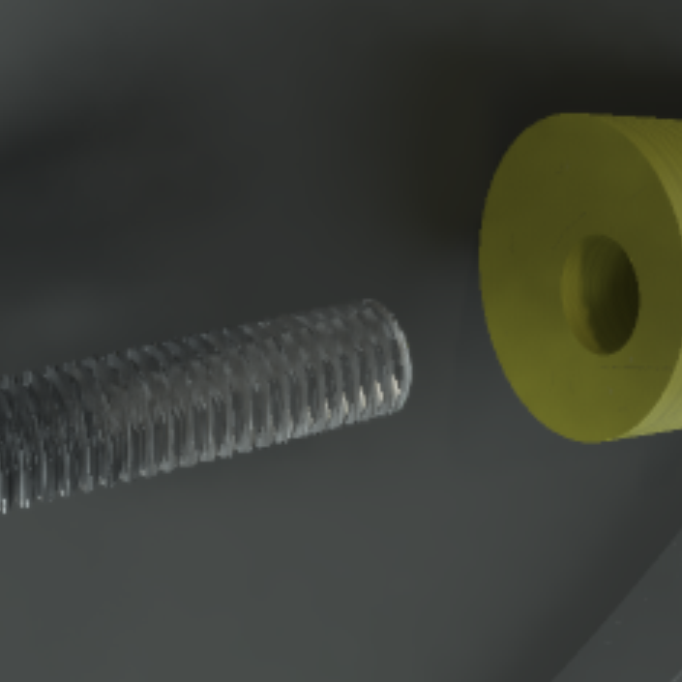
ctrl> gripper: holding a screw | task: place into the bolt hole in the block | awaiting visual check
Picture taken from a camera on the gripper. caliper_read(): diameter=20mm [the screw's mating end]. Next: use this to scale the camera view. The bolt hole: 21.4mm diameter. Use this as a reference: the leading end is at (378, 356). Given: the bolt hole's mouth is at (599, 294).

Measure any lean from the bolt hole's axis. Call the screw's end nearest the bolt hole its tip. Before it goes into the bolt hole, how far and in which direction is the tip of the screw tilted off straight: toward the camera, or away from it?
2° away from the camera
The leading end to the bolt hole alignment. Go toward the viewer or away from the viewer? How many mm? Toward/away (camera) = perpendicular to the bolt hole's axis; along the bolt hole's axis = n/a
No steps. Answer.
7.5 mm toward
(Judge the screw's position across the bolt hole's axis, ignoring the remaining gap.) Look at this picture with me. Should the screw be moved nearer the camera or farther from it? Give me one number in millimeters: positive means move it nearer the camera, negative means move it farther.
+7.5 mm
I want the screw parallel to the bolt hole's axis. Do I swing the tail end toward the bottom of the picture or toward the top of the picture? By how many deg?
6° up
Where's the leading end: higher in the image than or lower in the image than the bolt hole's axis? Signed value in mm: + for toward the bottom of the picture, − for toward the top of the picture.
7.3
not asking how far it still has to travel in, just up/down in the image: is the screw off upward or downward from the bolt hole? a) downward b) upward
a
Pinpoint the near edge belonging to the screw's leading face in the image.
(409, 354)
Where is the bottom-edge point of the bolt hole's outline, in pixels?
(604, 355)
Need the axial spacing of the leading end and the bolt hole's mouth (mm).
45.5
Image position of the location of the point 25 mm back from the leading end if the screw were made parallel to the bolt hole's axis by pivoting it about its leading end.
(245, 370)
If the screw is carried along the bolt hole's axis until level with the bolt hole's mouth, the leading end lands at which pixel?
(576, 337)
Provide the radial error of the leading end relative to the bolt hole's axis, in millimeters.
10.5
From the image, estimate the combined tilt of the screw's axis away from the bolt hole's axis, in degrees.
6
